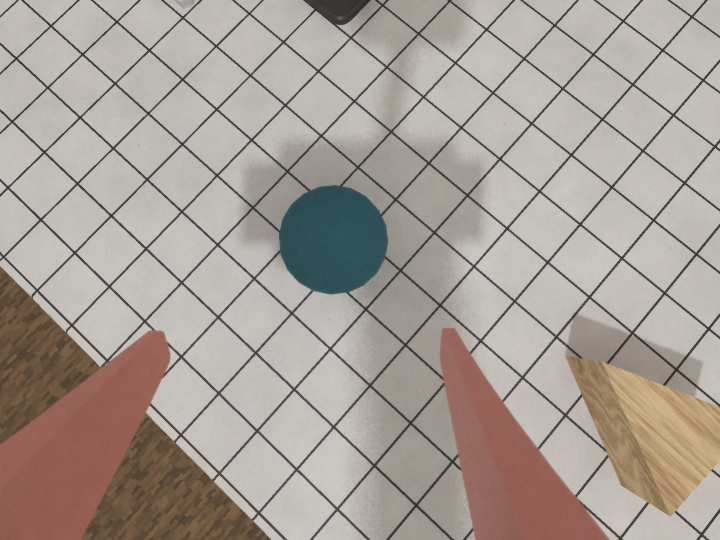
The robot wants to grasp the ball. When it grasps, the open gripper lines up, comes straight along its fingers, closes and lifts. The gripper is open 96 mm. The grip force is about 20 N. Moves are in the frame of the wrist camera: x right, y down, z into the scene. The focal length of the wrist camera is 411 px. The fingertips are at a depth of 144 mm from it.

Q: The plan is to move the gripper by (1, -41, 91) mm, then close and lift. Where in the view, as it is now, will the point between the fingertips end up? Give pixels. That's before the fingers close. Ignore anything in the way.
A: (326, 243)

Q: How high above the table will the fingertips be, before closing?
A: 40 mm

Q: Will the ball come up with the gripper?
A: Yes
